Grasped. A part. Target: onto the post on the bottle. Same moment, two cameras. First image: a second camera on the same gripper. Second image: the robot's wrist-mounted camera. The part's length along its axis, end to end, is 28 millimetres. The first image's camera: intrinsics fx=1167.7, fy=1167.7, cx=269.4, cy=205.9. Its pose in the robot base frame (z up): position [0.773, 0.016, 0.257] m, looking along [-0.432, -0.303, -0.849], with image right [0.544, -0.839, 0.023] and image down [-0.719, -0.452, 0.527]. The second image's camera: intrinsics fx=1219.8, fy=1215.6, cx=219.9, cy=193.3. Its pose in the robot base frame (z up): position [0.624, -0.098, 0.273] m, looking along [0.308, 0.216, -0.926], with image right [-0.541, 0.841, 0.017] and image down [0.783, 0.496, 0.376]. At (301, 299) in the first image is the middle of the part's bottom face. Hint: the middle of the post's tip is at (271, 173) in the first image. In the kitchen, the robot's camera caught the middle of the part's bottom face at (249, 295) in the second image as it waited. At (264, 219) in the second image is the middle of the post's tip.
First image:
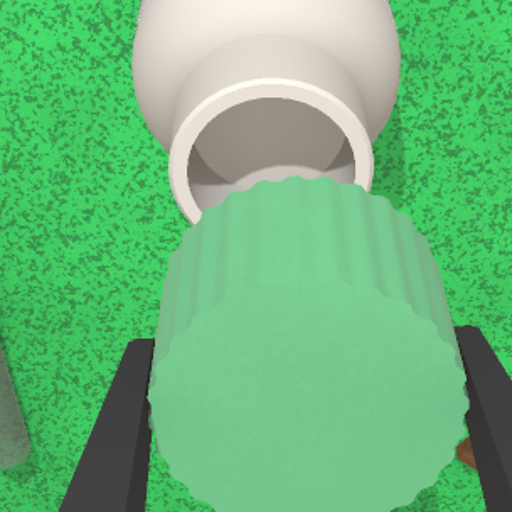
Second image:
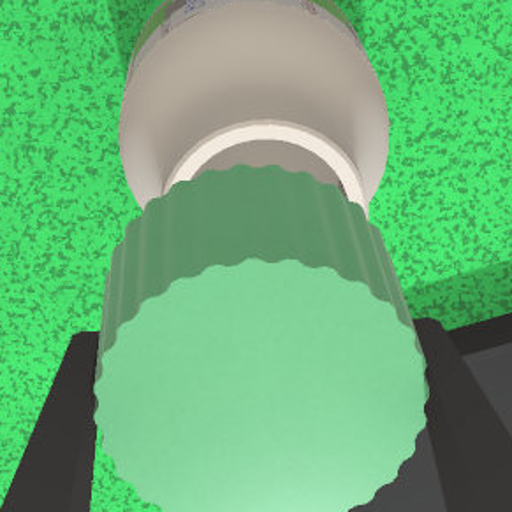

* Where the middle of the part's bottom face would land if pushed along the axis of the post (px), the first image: (293, 185)
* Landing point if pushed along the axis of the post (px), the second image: (242, 206)

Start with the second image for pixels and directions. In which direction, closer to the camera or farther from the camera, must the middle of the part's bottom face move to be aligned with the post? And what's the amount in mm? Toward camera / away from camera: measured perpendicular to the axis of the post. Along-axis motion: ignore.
3 mm farther

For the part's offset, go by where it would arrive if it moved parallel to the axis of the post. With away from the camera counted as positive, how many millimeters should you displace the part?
3 mm

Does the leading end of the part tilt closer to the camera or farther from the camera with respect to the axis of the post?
Closer

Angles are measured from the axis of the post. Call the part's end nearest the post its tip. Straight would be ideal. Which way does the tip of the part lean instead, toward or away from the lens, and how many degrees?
Toward the lens, 3.4°
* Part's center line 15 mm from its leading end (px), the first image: (305, 357)
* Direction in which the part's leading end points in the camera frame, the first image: [-0.01, -0.48, 0.88]
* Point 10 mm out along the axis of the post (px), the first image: (272, 203)

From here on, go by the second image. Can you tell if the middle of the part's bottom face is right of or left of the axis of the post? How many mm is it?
4 mm left
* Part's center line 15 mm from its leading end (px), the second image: (256, 350)
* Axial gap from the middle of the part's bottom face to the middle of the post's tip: 34 mm
